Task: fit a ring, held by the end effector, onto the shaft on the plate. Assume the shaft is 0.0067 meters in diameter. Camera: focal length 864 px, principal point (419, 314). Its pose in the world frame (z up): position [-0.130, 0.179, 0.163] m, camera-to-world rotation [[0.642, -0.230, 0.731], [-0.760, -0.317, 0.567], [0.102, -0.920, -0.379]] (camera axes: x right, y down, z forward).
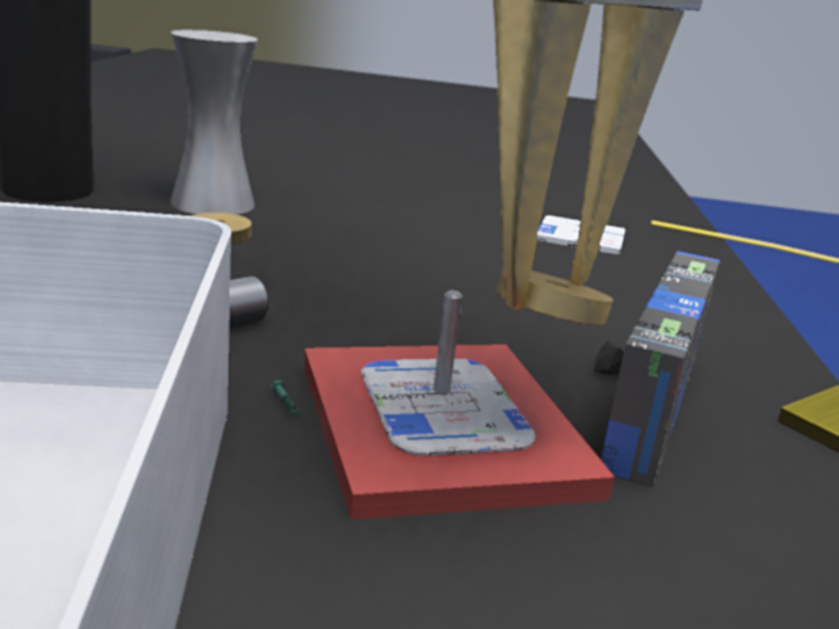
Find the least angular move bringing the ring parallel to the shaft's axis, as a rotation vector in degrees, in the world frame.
[0, -14, 0]
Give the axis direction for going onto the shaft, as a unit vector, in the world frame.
[0.00, 0.00, -1.00]
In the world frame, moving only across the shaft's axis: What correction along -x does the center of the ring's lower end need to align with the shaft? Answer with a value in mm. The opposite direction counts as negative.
1
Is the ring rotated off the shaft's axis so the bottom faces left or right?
Left
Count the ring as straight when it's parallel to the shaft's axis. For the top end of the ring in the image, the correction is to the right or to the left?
left
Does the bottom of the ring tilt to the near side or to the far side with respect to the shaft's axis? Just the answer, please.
Near side
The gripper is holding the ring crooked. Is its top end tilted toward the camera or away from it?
away
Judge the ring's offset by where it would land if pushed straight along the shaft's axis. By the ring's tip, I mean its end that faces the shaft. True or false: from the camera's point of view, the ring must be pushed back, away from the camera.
True
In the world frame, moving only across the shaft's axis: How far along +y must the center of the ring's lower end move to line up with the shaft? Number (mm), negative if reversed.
39
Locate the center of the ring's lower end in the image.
(550, 307)
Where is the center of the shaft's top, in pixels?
(453, 292)
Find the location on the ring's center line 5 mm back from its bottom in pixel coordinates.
(554, 292)
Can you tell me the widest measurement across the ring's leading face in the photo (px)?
114 px
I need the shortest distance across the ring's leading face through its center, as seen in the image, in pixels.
16 px
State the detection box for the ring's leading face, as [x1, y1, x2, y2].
[495, 289, 605, 325]
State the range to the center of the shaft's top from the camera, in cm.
31.3 cm
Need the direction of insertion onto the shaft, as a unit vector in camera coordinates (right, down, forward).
[-0.10, 0.92, 0.38]
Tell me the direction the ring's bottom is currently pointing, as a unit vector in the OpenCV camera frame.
[-0.26, 0.95, 0.19]
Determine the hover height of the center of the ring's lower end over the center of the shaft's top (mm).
7 mm
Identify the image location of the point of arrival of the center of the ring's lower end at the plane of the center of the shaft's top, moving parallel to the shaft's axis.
(546, 327)
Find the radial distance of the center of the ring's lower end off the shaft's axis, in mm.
39 mm
